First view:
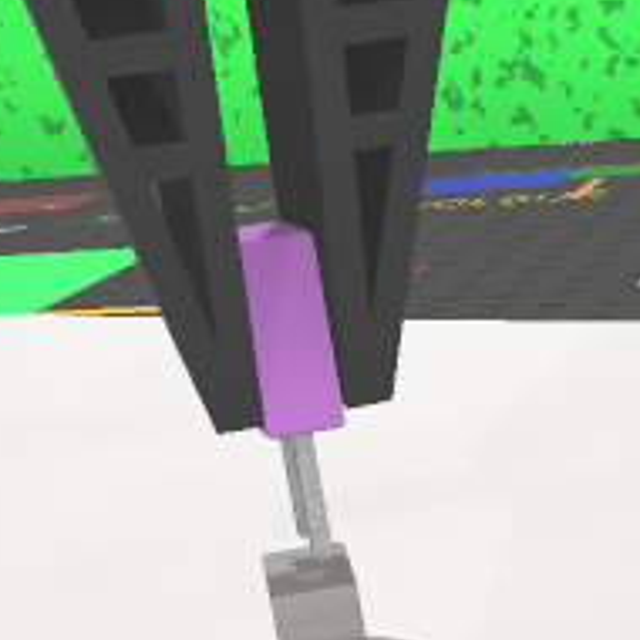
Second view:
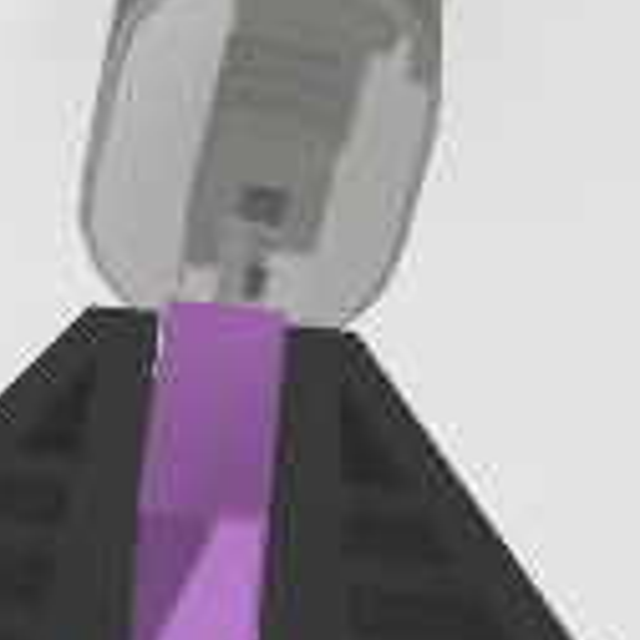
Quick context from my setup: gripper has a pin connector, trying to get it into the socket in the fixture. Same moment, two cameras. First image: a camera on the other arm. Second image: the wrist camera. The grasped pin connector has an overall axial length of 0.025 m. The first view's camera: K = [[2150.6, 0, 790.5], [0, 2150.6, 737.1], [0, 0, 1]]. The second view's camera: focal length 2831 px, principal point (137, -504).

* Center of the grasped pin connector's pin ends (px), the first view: (315, 541)
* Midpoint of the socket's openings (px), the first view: (307, 568)
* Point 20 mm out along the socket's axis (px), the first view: (262, 324)
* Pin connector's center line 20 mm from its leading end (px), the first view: (269, 292)
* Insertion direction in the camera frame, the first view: [0.09, 0.91, 0.40]
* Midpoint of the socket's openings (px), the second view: (252, 247)
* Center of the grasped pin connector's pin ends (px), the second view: (233, 265)
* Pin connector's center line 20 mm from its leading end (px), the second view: (203, 532)
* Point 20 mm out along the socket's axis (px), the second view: (231, 487)
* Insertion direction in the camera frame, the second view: [0.09, -0.34, 0.93]
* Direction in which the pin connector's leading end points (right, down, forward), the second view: [0.10, -0.40, 0.91]
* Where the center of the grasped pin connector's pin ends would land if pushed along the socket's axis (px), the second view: (235, 242)
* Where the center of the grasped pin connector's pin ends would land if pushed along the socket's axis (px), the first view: (320, 566)
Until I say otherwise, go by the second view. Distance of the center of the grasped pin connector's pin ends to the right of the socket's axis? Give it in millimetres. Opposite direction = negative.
-1.0
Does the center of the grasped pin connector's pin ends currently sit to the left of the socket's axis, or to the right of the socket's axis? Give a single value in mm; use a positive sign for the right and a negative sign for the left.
-1.0
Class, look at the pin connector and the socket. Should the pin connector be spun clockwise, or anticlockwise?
clockwise
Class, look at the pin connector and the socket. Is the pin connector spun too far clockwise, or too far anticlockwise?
anticlockwise
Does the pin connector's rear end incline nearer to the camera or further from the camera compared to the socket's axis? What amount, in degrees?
Further, 3.5°
